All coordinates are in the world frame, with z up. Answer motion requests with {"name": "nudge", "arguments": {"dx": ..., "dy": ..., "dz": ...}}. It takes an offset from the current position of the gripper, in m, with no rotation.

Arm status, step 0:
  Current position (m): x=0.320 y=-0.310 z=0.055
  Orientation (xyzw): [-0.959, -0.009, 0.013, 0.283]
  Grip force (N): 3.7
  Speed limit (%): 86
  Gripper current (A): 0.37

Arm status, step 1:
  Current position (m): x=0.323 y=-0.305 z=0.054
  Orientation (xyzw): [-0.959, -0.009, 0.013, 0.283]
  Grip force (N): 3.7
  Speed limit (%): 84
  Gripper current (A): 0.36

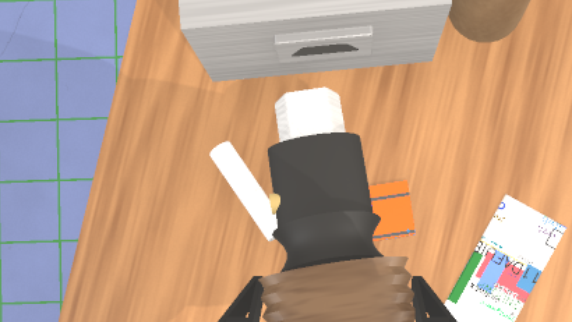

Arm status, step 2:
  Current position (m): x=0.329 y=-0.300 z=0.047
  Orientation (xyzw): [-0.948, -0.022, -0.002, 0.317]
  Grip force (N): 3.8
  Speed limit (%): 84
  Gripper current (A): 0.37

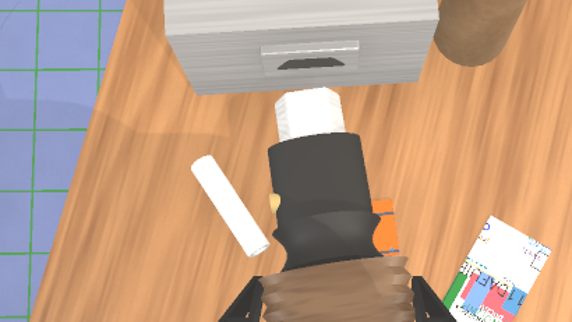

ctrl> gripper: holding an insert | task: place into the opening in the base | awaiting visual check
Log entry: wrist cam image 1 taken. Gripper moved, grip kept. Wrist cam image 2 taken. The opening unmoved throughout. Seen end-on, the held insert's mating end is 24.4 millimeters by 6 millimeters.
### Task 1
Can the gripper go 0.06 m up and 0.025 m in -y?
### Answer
{"name": "nudge", "arguments": {"dx": 0.000, "dy": -0.025, "dz": 0.060}}
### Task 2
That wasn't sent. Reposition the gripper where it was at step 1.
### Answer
{"name": "nudge", "arguments": {"dx": -0.006, "dy": -0.005, "dz": 0.007}}
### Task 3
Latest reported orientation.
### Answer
[-0.948, -0.022, -0.002, 0.317]
